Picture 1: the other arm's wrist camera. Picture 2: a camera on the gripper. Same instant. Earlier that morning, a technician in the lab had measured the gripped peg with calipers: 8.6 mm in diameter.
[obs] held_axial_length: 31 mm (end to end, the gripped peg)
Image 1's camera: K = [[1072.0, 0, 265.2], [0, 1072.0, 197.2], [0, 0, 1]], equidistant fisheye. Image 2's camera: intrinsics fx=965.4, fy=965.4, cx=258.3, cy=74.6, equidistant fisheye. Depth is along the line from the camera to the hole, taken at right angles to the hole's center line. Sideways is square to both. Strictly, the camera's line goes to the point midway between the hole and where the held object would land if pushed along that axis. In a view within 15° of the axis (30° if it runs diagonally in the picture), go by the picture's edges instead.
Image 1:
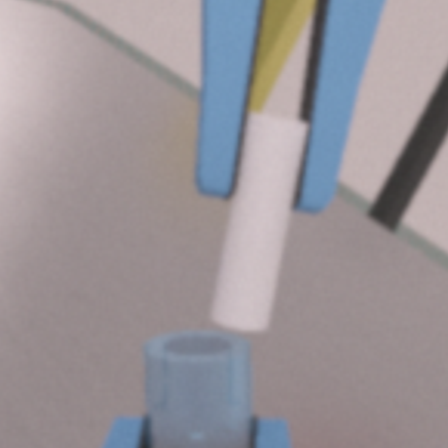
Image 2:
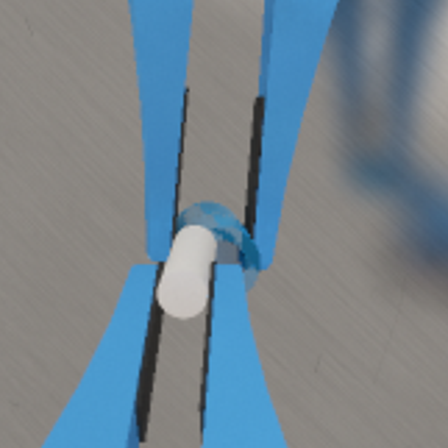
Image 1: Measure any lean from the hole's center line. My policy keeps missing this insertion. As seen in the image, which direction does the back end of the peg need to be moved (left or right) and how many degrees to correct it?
Left, 11 degrees
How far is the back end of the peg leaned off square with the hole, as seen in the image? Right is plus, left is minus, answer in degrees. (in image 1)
11°
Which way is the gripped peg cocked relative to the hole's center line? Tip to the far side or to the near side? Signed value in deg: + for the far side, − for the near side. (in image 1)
-1
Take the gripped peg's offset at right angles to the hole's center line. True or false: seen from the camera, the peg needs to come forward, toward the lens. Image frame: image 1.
False
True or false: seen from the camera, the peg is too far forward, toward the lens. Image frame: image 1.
True
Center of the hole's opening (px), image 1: (197, 345)
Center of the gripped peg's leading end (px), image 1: (239, 321)
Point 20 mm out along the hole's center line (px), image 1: (194, 219)
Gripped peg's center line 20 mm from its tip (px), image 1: (264, 191)
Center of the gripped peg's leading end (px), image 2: (195, 246)
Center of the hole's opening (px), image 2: (221, 265)
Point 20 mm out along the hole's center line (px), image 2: (237, 294)
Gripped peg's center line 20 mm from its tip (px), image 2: (187, 275)
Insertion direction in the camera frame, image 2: [-0.19, -0.09, 0.98]
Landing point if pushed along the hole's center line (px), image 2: (191, 239)
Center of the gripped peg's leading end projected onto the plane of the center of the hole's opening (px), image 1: (239, 355)
